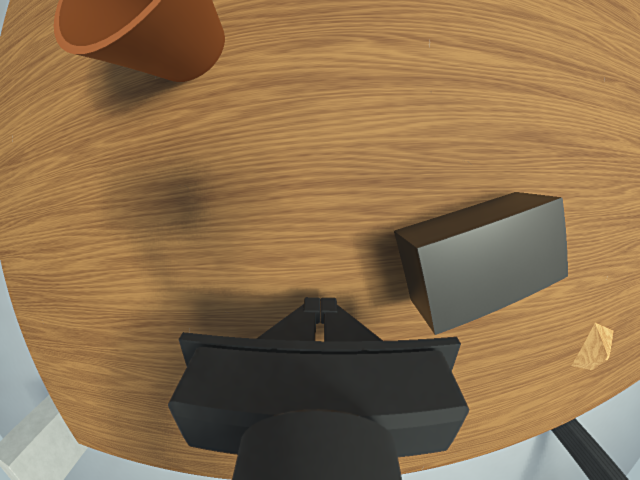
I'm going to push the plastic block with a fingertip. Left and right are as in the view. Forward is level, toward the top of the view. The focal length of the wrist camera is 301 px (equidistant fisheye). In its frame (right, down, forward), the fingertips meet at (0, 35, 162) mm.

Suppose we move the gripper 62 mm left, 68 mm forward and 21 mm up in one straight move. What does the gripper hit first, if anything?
Nothing
